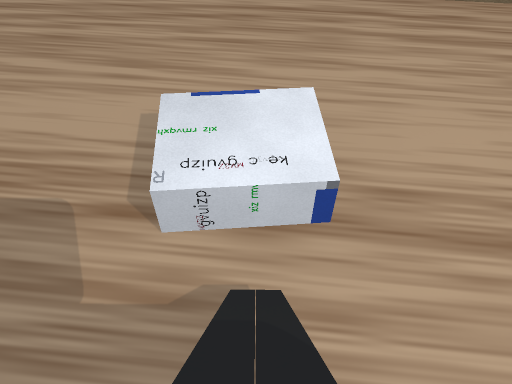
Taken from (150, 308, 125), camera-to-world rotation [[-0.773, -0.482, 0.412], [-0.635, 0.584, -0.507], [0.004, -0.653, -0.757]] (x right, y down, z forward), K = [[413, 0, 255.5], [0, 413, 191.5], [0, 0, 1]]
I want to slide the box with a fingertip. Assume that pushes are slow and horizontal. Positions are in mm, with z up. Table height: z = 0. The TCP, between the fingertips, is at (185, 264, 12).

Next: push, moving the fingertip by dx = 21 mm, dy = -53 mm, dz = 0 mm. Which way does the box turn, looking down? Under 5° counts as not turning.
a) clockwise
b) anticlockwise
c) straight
b

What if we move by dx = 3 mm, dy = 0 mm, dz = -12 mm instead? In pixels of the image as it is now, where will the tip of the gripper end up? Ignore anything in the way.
(248, 308)
